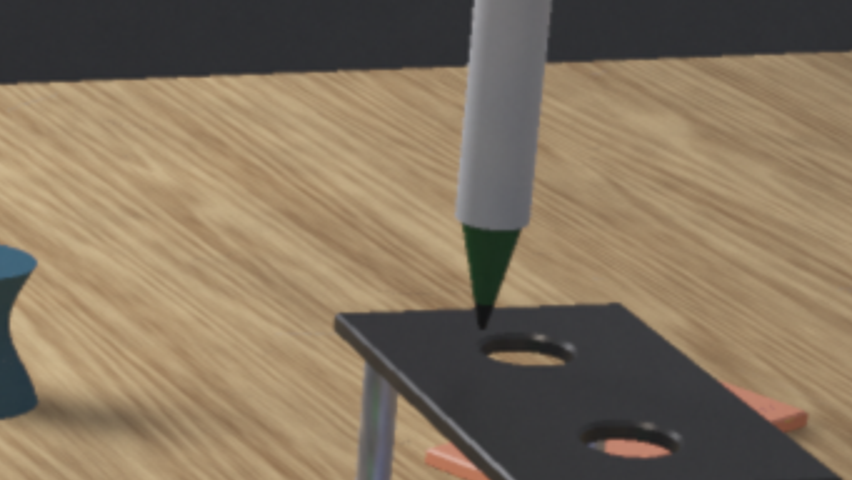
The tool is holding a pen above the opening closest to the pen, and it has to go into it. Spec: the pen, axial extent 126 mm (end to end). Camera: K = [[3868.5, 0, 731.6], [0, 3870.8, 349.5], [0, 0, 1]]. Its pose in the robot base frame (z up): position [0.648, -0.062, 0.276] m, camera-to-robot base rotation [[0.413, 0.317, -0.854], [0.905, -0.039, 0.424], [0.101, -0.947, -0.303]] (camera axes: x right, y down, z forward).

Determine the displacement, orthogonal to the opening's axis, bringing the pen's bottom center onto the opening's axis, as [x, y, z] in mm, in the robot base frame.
[-1.6, 7.5, 0.0]
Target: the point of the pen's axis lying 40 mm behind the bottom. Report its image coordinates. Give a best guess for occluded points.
[509, 41]
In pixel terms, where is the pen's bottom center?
[482, 328]
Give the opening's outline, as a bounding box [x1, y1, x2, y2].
[480, 334, 574, 364]
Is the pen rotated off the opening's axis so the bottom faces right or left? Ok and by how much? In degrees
left, 0.4°
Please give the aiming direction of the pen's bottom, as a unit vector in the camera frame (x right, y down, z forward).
[-0.11, 0.94, 0.31]
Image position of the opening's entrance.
[527, 348]
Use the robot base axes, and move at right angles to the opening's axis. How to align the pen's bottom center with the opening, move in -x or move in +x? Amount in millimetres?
-x, 1.6 mm
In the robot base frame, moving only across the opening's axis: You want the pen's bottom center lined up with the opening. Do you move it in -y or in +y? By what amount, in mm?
+y, 7.5 mm
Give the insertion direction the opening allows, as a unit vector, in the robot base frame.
[0.00, 0.00, -1.00]
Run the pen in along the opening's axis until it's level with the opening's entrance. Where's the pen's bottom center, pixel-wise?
[479, 354]
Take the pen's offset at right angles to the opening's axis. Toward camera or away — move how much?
4.4 mm away from the camera.
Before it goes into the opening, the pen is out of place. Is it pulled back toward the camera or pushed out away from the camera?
Pulled back
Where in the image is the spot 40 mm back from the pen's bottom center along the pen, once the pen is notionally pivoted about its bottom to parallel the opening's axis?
[506, 40]
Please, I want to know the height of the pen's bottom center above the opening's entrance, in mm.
3.7 mm
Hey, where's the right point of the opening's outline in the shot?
[574, 353]
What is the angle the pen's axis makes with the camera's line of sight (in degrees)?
71.9°
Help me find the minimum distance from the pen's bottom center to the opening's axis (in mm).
7.7 mm
